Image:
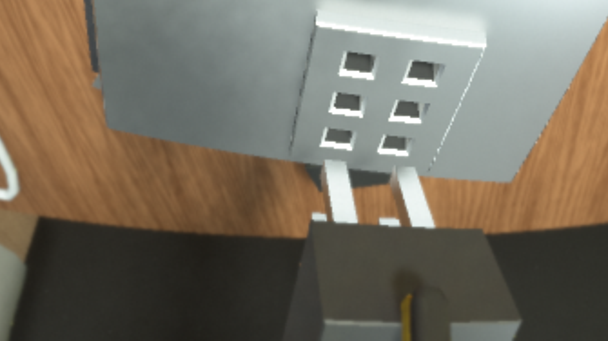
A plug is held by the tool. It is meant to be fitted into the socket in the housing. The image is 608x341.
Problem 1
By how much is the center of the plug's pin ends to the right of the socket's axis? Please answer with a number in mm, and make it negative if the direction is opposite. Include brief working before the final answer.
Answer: Leading end at x=353, y=223, socket at x=379, y=108
Gap along the axis ≈ 24.0 mm
Pushed straight in, it lands at x=356, y=118
Its miss has a component of 21.9 px to the left
Scale that way ≈ 5.12 px/mm
Offset = 21.9 / 5.12 = 4.3 mm
Final answer: -4.3

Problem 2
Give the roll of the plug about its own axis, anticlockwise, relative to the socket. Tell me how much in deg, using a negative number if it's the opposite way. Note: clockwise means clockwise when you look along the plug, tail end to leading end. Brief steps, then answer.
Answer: Across its leading end, its midline runs from x=309, y=220 to x=396, y=226
Matched to the socket, that would run from x=309, y=221 to x=396, y=224
So it's rolled about 3° clockwise
Final answer: -3

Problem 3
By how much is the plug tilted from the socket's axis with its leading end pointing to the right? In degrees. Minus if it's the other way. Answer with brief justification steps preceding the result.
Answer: Leading end at x=353, y=223
20 mm back along its center line: x=369, y=304
If it were straight, that would be at x=350, y=326
The difference has a component of 19.2 px to the right
At about 6.37 px/mm, that's 19.2 / 6.37 = 3.0 mm
Its tail end leans asin(3.0 / 20) = 9° that way, so its leading end points to the left
Final answer: -9

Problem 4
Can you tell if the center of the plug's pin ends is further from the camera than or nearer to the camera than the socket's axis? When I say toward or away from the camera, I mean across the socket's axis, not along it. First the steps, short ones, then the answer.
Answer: Leading end at x=353, y=223, socket at x=379, y=108
Gap along the axis ≈ 24.0 mm
Pushed straight in, it lands at x=356, y=118
Its miss has a component of 10.4 px further from the camera
Scale that way ≈ 3.02 px/mm
Offset = 10.4 / 3.02 = 3.4 mm
Final answer: further

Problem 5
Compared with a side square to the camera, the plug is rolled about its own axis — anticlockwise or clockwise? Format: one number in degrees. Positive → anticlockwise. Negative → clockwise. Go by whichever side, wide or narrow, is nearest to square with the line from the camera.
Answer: -19

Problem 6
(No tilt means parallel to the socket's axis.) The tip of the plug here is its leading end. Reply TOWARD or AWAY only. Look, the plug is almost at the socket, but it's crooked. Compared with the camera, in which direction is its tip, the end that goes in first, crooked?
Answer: AWAY

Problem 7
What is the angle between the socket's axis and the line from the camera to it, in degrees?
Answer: 53

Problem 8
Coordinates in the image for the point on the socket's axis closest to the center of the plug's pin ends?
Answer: x=378, y=215

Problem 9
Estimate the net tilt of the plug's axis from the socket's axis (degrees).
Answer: 22
